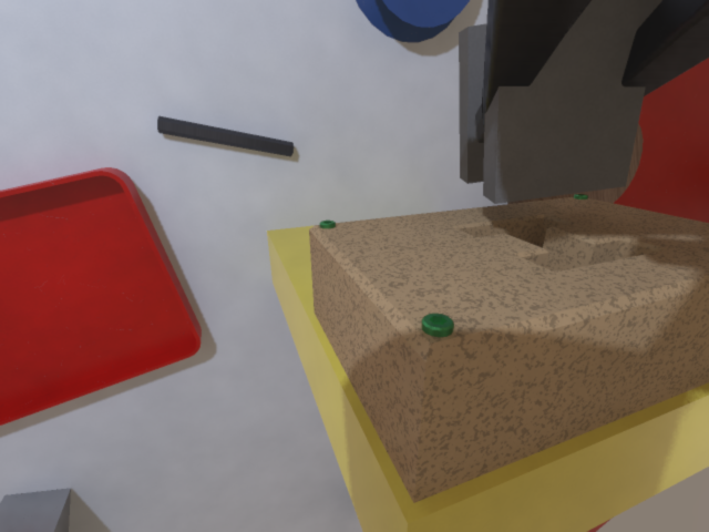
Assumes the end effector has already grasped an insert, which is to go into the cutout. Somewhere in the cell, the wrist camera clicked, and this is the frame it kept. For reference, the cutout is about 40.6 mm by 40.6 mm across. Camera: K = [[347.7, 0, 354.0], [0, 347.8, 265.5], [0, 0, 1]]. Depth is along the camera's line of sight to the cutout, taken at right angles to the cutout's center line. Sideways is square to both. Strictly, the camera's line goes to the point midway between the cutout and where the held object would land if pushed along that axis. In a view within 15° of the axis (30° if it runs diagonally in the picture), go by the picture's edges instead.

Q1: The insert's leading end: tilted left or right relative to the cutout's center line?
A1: right
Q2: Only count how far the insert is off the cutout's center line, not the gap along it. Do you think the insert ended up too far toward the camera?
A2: No
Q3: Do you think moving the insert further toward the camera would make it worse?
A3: No
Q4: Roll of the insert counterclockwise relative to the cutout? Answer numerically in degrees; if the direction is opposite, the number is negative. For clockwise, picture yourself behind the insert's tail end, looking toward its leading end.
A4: -20
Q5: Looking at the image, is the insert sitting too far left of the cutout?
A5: Yes
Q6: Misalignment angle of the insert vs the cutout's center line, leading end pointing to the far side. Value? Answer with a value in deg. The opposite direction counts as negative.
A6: 6
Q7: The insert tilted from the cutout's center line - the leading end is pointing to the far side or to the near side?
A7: far side
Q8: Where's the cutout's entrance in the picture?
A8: [548, 236]
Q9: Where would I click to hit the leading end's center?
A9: [530, 181]
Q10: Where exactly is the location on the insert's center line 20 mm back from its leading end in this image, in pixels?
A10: [534, 123]
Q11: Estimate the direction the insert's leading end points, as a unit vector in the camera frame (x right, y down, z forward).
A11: [0.14, 0.89, 0.43]
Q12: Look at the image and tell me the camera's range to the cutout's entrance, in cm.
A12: 12.6 cm
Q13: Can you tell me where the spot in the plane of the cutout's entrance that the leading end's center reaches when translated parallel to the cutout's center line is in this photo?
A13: [523, 216]
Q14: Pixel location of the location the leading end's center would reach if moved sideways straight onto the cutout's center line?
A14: [557, 195]
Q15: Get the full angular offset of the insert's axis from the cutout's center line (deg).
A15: 8
